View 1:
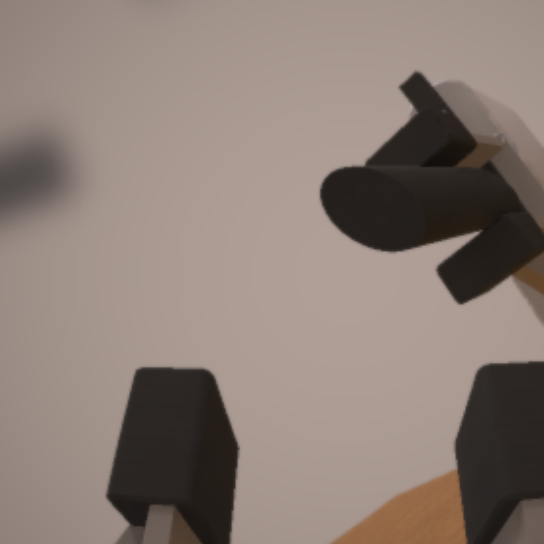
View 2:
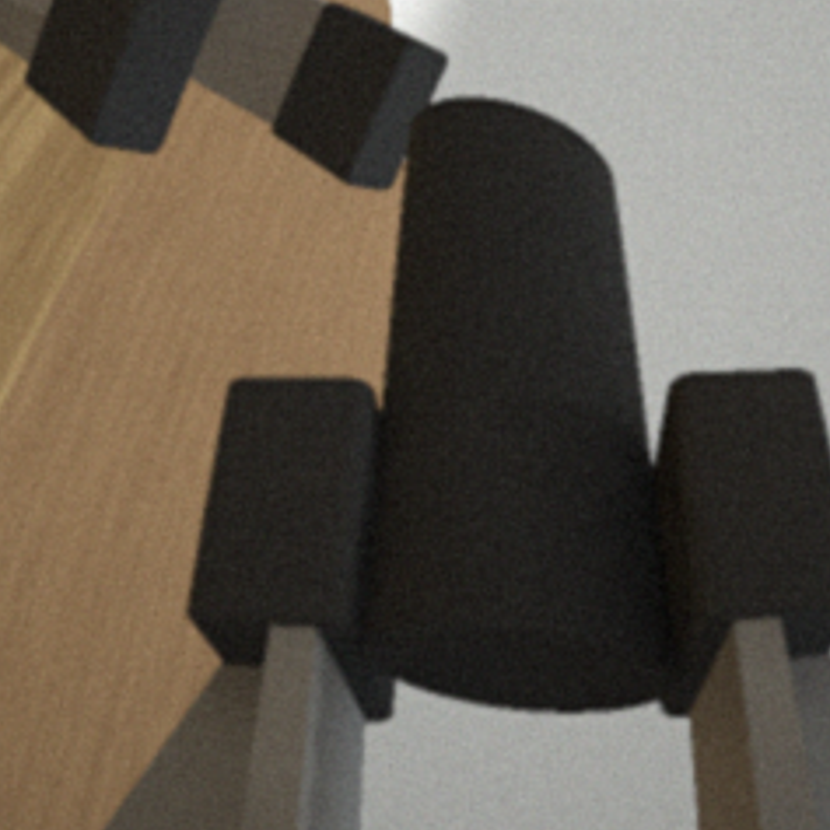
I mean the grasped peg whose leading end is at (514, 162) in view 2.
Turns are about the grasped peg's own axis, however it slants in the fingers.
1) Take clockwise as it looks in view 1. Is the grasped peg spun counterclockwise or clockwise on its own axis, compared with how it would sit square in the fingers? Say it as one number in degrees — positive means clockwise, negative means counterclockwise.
-31
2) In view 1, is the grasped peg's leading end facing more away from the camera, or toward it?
Toward
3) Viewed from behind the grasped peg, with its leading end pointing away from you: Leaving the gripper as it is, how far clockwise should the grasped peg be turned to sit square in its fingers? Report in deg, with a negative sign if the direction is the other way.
-31
